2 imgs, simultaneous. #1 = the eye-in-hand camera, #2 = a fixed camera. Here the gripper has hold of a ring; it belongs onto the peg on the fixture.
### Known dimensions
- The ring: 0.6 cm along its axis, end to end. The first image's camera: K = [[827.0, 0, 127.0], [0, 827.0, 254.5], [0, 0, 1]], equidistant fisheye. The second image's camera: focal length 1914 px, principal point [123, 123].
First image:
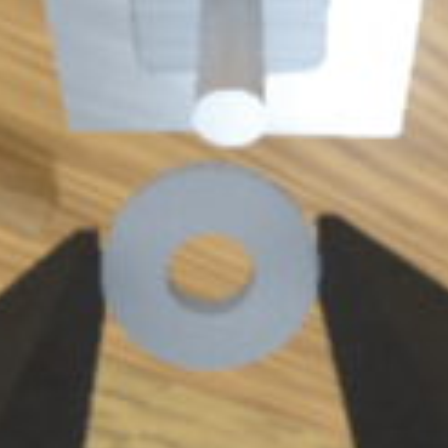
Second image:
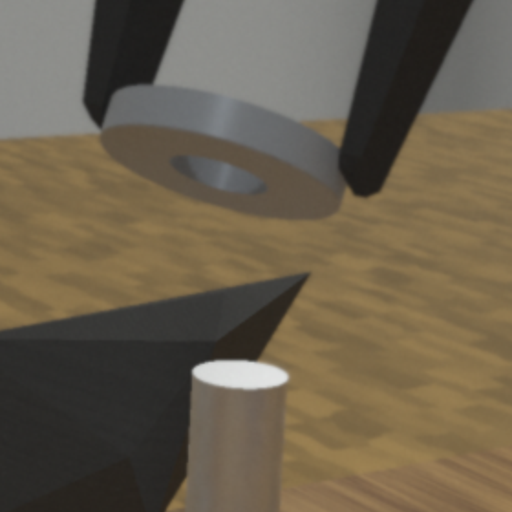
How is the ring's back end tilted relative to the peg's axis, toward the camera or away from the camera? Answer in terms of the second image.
away

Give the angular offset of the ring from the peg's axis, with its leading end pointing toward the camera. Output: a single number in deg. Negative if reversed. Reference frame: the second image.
+26.0

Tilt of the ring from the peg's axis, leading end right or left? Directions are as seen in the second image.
left

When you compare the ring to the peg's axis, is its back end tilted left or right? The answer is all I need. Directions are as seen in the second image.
right

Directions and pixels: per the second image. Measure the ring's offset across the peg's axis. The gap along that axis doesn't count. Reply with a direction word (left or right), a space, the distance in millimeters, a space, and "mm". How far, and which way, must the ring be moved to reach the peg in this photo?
right 5 mm

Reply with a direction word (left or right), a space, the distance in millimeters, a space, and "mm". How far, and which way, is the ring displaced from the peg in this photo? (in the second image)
left 5 mm

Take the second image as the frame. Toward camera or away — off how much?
4 mm toward the camera.

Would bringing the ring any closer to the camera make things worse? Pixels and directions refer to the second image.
Yes
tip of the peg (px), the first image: [229, 118]
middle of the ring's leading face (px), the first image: [209, 261]
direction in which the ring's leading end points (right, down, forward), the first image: [0.07, -0.37, 0.92]
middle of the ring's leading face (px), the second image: [218, 175]
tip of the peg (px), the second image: [240, 374]
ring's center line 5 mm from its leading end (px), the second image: [227, 144]
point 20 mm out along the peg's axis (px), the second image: [247, 247]
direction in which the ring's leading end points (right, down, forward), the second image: [-0.29, 0.92, -0.27]
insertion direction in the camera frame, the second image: [-0.04, 0.99, 0.16]
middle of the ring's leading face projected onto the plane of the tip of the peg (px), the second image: [207, 380]
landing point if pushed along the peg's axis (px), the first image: [215, 140]

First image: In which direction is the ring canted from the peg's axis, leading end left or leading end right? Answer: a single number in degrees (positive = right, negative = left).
-2.6
